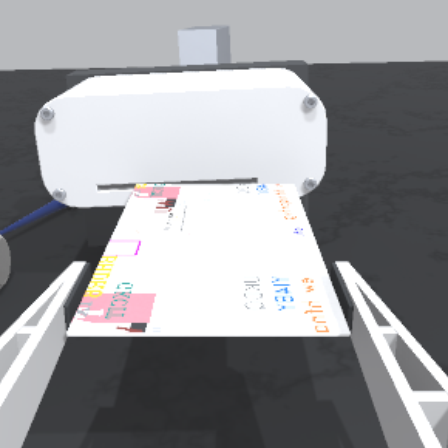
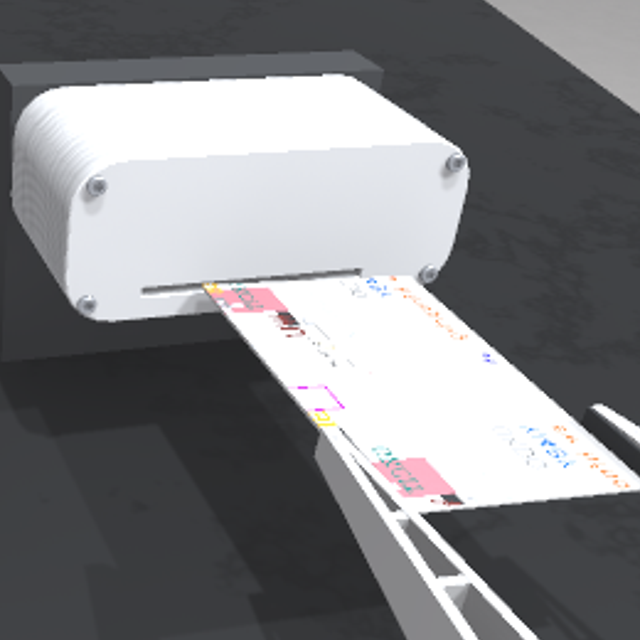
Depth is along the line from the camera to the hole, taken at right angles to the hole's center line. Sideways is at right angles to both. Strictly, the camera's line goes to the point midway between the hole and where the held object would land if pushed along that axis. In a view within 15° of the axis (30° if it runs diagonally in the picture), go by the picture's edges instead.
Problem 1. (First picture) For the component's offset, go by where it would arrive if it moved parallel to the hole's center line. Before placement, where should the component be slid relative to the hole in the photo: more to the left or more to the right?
It should be slid more to the left.

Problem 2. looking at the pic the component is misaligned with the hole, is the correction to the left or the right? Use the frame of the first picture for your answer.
to the left

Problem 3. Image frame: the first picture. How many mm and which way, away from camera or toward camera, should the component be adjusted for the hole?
2.4 mm away from the camera.

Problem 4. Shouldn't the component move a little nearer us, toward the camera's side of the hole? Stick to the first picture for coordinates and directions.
No

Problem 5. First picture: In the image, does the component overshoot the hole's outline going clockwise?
Yes.

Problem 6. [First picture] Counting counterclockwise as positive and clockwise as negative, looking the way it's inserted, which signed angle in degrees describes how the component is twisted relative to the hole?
-3°

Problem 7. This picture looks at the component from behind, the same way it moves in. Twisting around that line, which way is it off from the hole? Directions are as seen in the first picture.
Clockwise.
